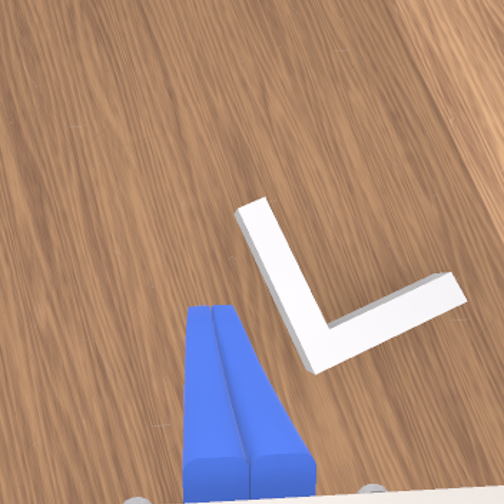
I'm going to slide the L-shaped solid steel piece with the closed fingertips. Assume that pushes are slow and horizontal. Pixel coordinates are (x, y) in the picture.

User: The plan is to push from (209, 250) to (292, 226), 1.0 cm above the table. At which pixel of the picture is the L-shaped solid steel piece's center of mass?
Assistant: (332, 296)

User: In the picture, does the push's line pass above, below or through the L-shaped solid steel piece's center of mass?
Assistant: Above it

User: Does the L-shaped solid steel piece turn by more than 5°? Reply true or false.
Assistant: true
